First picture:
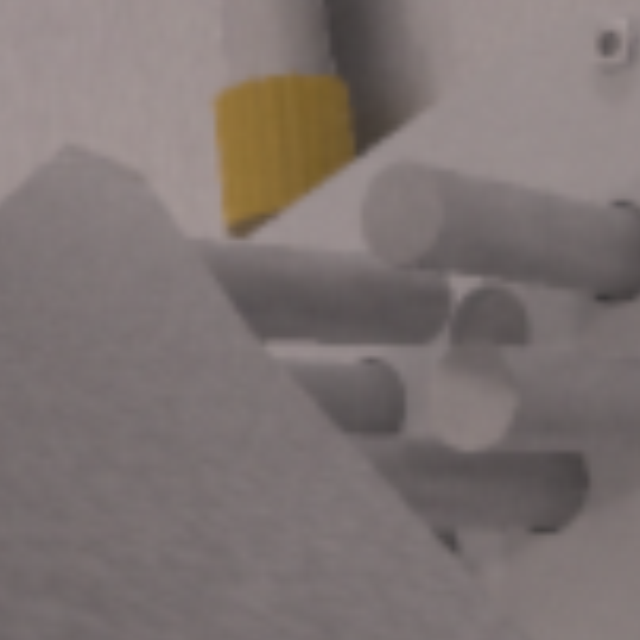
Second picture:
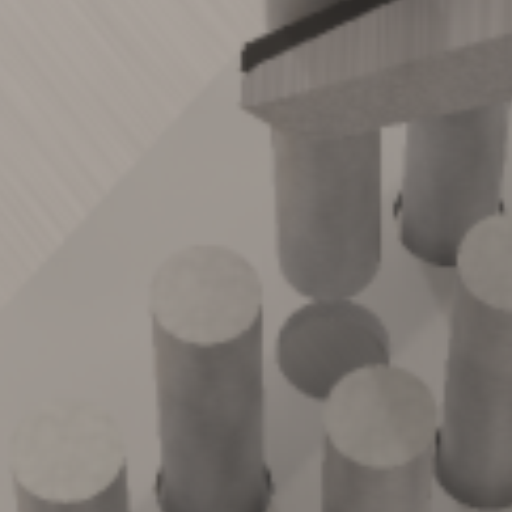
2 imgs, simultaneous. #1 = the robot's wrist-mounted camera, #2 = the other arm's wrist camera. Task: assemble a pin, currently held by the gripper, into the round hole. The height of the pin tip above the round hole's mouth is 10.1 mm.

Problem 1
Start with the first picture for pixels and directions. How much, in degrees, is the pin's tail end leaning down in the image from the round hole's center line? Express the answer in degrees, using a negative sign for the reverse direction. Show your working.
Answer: Tip at [417, 301]
20 mm back along its center line: [226, 291]
If it were straight, that would be at [237, 277]
The difference has a component of 14.8 px down in the image
At about 14.86 px/mm, that's 14.8 / 14.86 = 1.0 mm
Its tail end leans asin(1.0 / 20) = 3° that way, so its tip points up in the image
Final answer: 3

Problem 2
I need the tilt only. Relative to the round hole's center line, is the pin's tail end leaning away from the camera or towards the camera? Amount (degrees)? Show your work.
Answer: If it were straight, the pin would be seen about 37° from end-on
It's seen about 40° from end-on
Its tail end leans 40 - 37 = 3° away from the camera, so its tip points towards the camera
Final answer: Away, 3°

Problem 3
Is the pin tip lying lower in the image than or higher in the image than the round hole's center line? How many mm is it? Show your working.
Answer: Tip at [417, 301], round hole at [488, 333]
Gap along the axis ≈ 10.1 mm
Pushed straight in, it lands at [493, 310]
Its miss has a component of 23.1 px up in the image
Scale that way ≈ 12.57 px/mm
Offset = 23.1 / 12.57 = 1.8 mm
Final answer: Higher, 1.8 mm
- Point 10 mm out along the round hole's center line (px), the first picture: [412, 325]
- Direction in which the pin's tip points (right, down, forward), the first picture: [0.79, 0.13, 0.60]
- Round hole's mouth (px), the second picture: [333, 349]
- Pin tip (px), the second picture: [329, 254]
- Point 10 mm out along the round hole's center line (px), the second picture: [335, 279]
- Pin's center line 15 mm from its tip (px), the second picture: [326, 150]
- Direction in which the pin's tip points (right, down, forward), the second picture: [0.00, 0.34, 0.94]
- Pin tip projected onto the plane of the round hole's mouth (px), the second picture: [327, 326]

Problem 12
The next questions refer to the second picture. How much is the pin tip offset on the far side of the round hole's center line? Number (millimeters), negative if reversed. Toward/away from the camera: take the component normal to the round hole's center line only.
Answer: 1.8

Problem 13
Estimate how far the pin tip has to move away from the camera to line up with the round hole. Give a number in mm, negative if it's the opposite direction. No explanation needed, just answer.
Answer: -1.8

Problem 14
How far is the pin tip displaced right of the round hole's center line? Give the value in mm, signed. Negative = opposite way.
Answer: -0.5

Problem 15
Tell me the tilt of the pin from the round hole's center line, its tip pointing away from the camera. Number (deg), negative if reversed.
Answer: 4

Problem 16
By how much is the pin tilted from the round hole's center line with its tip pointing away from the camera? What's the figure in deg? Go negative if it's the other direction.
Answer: 4

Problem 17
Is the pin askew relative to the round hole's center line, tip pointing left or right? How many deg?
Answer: Right, 1°
